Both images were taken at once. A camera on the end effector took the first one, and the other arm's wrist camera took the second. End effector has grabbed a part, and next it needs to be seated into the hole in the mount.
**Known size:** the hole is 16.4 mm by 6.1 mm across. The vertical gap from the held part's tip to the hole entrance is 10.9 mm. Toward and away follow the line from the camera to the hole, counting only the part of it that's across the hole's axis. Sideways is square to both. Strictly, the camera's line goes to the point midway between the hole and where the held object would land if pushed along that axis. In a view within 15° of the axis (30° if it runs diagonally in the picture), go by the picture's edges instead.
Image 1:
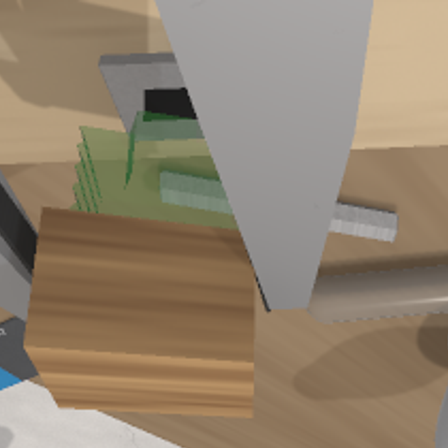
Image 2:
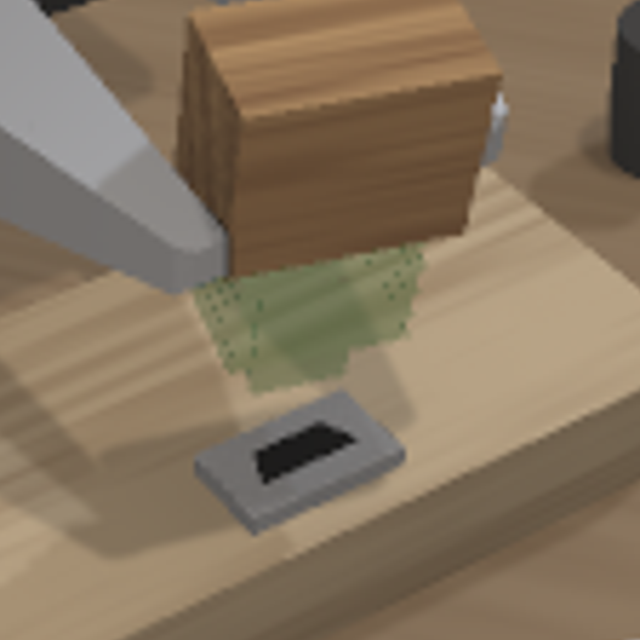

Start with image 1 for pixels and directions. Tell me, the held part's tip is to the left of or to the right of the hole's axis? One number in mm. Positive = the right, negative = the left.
-1.2

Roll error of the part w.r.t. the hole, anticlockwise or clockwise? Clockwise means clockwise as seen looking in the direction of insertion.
Clockwise

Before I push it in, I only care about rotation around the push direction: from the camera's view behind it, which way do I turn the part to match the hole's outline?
Counterclockwise

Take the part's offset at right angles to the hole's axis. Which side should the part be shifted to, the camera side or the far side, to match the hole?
The far side, 2.9 mm.

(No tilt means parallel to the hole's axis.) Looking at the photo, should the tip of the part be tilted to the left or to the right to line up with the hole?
To the right.

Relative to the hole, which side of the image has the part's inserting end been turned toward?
Left

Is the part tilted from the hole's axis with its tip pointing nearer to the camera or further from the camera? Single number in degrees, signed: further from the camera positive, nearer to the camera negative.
-6.5

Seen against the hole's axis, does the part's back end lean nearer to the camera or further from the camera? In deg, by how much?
6.5 deg further
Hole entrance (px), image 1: [179, 104]
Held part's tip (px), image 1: [169, 125]
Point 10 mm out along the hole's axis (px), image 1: [174, 137]
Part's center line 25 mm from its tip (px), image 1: [161, 236]
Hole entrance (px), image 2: [299, 449]
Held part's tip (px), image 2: [290, 374]
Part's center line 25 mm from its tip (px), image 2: [313, 234]
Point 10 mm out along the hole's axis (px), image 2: [302, 393]
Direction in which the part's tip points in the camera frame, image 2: [-0.06, 0.57, 0.82]
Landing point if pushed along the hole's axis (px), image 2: [287, 436]
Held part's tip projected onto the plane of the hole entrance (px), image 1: [175, 87]

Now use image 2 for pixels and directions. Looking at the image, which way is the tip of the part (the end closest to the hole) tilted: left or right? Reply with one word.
left

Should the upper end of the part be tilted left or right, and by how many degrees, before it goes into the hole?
Left, 4.9 degrees
